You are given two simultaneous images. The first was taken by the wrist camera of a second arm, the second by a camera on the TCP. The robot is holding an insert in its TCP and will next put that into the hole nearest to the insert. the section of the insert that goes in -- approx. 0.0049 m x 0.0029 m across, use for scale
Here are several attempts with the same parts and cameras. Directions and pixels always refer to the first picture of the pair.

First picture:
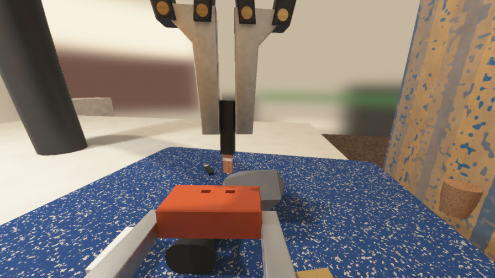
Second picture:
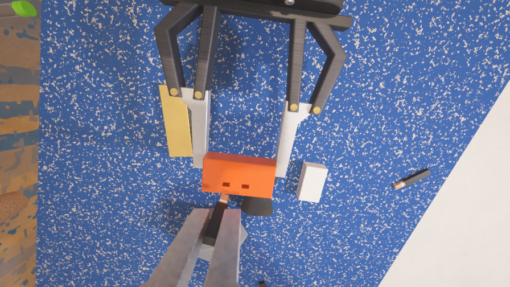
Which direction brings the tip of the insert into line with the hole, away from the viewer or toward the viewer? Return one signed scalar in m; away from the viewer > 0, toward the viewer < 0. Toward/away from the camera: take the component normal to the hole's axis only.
-0.003

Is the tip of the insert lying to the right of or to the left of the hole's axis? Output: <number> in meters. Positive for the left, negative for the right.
0.001

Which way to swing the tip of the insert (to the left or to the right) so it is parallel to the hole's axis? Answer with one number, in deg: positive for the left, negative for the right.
-1

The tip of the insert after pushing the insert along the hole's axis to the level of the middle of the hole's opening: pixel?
[228, 189]

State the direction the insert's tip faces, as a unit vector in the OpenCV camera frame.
[-0.02, 0.96, 0.26]

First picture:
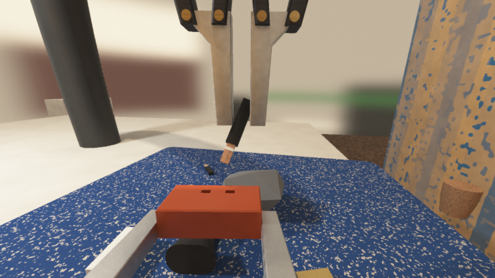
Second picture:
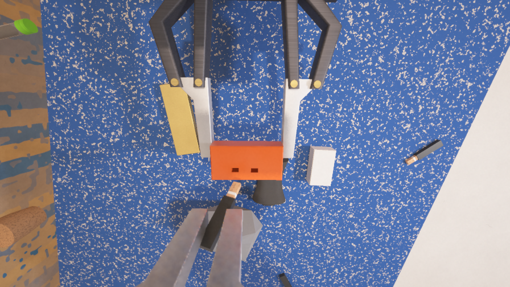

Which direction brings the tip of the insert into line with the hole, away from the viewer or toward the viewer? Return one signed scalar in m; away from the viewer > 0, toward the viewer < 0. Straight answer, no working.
-0.003

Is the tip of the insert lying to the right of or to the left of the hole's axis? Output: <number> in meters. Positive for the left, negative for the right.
0.003

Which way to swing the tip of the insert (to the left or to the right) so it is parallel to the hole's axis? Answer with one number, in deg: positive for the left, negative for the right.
-23

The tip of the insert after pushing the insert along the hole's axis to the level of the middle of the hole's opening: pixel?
[224, 189]

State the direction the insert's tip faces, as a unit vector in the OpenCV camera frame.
[-0.34, 0.91, -0.24]
